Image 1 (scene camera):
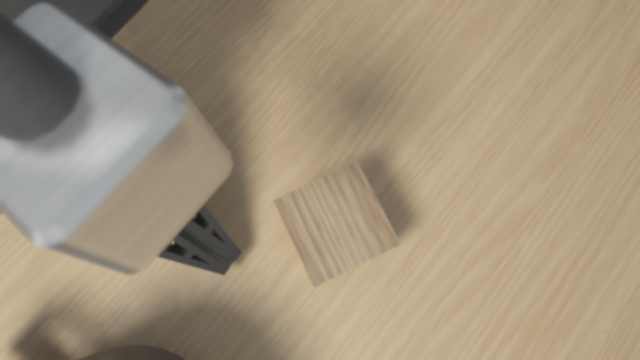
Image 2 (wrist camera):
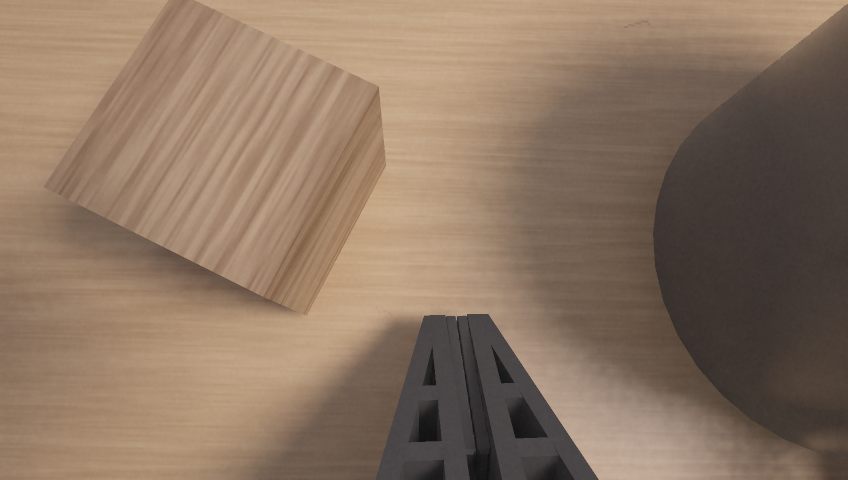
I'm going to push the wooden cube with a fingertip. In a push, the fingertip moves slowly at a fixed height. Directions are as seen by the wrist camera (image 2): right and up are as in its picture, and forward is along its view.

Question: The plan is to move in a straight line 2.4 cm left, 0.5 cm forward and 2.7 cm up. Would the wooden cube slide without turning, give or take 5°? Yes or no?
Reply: No

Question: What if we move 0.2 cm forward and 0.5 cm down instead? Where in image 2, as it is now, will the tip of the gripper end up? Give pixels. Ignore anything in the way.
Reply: [454, 358]
